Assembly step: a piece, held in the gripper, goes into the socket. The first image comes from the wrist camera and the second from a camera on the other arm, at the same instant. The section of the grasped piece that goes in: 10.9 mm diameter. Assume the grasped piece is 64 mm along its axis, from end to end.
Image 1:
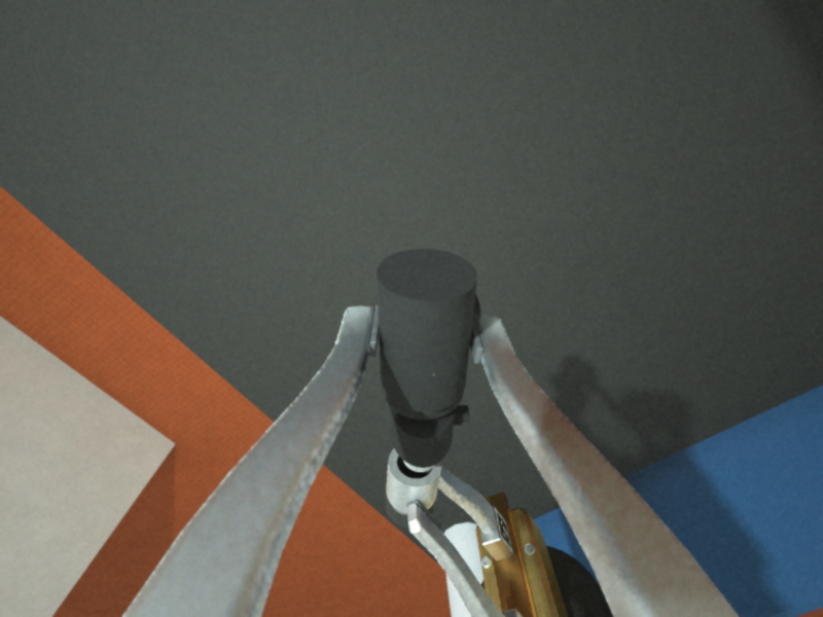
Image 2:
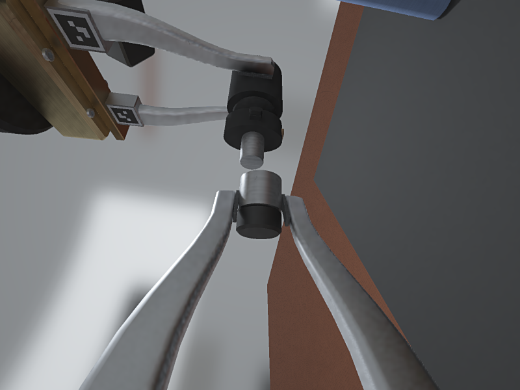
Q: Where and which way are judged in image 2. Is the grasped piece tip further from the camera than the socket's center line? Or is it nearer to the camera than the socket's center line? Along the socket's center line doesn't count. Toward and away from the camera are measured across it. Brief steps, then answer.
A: Image 2: tip at (251, 162), socket at (261, 180)
Image 1: tip at (420, 457), socket at (415, 462)
Let g be the gap along the axis, d the offset away from image 2's camera, and s the offset to the right in image 2
s ≈ -4.7 mm
In image 2 it looks 8.0 mm out along the axis: 0.87 g - 0.49 d - 0.01 s = 8.0
In image 1 it looks 1.4 mm across the axis (right is positive): -1.0 d - 0.06 s = 1.4
Solving: g = 8.5 mm, d = -1.1 mm
Answer: nearer

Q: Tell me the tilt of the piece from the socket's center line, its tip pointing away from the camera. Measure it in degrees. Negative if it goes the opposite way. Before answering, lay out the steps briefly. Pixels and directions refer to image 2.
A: Tip at (251, 162)
50 mm back along its center line: (256, 91)
If it were straight, that would be at (256, 85)
The difference has a component of 5.5 px further from the camera
At about 1.53 px/mm, that's 5.5 / 1.53 = 3.6 mm
Its back end leans asin(3.6 / 50) = 4° that way, so its tip points nearer to the camera
Answer: -4
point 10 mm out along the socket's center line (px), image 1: (417, 442)
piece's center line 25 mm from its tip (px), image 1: (422, 398)
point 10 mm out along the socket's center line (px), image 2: (261, 161)
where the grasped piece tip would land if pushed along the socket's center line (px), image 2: (250, 179)
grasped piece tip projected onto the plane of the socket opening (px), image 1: (417, 474)

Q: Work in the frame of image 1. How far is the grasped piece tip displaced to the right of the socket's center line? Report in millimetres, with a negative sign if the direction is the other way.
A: 1.4

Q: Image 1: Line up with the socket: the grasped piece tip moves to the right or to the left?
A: left

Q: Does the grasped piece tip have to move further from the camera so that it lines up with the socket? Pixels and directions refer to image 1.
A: yes

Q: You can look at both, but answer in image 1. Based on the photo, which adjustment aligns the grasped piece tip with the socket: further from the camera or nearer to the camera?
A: further
